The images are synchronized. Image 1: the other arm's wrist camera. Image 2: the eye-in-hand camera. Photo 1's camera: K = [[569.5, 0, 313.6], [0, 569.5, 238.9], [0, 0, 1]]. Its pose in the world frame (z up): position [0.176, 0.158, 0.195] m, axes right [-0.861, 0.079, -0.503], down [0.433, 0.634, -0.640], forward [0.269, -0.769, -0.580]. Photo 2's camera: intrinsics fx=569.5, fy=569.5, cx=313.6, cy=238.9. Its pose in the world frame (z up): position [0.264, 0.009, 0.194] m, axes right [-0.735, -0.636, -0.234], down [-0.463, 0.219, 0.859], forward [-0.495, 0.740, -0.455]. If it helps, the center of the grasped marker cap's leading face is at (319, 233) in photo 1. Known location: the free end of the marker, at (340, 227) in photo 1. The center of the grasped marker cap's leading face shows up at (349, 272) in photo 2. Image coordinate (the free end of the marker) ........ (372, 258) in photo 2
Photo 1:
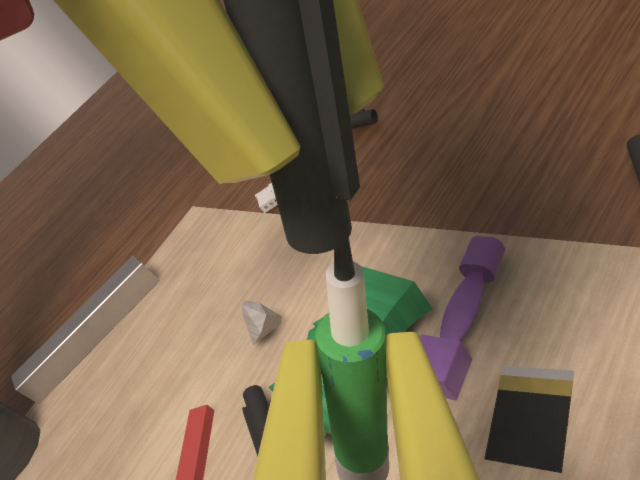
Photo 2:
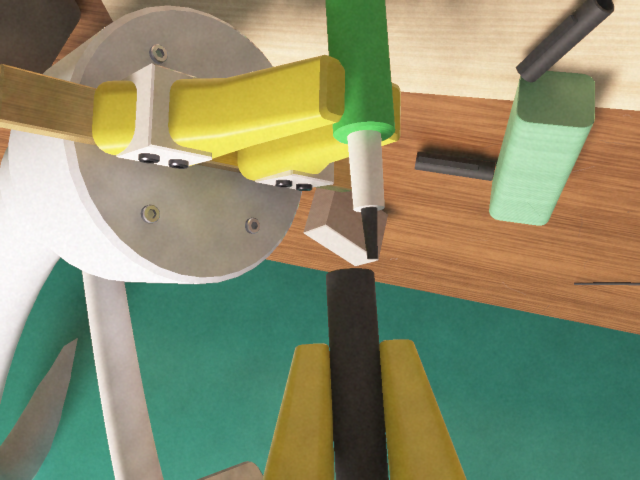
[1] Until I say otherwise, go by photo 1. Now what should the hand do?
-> Swing the grasped marker cap's rear end 3.7° right and 3.6° to the near side, pivoting on its leading end. Shift the grasped marker cap 0.003 m right and 0.003 m to the far side. Then guide it straight on.
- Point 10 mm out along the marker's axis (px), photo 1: (335, 176)
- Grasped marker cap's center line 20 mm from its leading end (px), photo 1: (293, 113)
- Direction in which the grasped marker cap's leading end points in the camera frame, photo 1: [0.17, 0.75, 0.63]
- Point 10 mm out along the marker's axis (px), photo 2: (375, 308)
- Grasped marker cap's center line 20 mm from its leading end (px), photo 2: (355, 373)
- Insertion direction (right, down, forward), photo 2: [-0.05, -0.98, 0.17]
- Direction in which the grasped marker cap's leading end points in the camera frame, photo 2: [-0.04, -0.97, 0.26]
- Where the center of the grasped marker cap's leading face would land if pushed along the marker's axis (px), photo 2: (349, 260)
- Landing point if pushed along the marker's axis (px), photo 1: (320, 245)
